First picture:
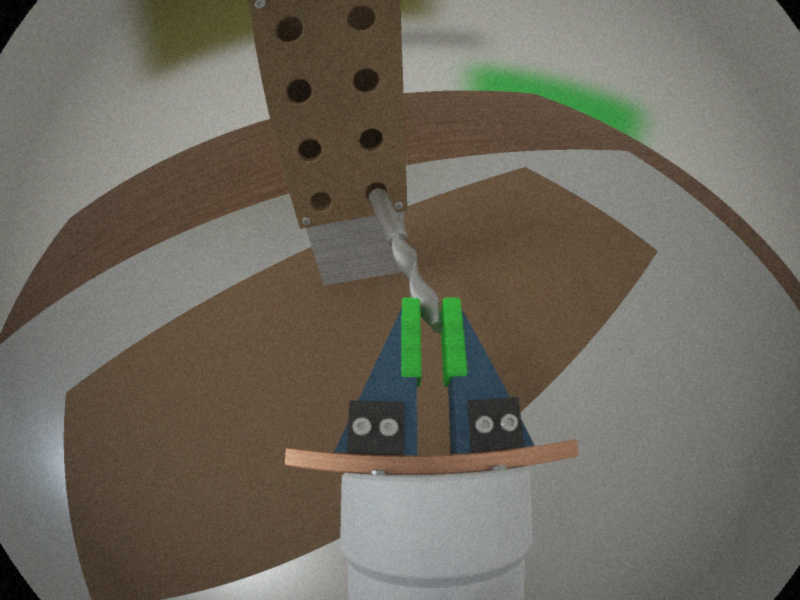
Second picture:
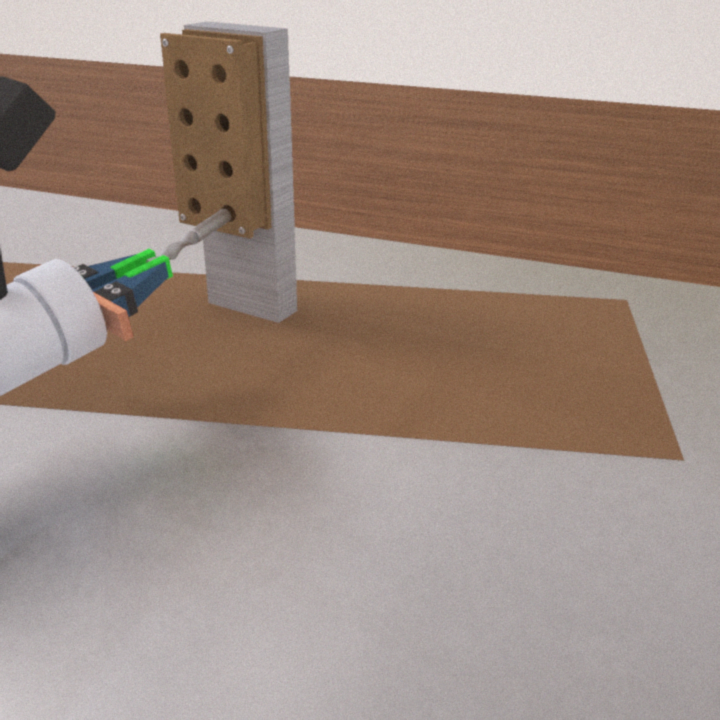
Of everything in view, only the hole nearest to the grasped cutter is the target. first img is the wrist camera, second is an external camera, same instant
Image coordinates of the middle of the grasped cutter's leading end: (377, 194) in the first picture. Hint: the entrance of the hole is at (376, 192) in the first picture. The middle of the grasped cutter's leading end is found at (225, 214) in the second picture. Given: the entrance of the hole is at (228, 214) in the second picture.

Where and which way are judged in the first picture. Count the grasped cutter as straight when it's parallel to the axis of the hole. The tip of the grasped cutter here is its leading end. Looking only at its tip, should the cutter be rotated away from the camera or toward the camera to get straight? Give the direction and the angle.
Away from the camera, 5°
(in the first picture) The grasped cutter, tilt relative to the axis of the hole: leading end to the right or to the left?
left
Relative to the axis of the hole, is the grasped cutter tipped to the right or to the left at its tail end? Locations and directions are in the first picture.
right
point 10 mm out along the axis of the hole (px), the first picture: (379, 201)
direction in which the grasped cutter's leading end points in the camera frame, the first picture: [-0.31, -0.76, 0.56]
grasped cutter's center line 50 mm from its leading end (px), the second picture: (186, 242)
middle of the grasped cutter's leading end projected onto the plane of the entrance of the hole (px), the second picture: (228, 213)
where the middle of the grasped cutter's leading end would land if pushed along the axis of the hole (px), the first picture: (376, 192)
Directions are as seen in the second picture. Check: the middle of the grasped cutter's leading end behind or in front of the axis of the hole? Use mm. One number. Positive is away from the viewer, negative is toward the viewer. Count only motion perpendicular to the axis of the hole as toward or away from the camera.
-0.1
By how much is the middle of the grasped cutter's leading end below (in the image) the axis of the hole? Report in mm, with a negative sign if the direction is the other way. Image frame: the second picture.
-0.2
